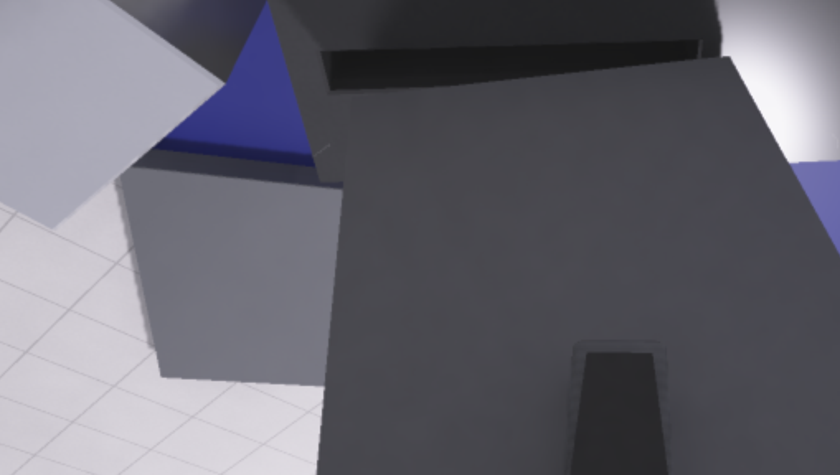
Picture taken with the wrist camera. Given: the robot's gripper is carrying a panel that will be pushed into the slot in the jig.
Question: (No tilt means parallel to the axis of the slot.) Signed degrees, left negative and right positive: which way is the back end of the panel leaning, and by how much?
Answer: +6°
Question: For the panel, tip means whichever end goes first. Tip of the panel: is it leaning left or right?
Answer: Left.
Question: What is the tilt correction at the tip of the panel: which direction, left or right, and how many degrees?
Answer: Right, 6°
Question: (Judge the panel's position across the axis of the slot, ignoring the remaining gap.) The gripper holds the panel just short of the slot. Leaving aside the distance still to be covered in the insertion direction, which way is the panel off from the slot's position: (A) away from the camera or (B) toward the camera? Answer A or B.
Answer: A
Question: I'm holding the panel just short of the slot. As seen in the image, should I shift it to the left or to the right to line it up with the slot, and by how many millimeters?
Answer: To the left, 5.4 mm
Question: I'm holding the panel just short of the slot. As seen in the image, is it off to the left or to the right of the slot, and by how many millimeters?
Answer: To the right, 5.4 mm
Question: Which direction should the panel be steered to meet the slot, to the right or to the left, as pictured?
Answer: It should be steered to the left.
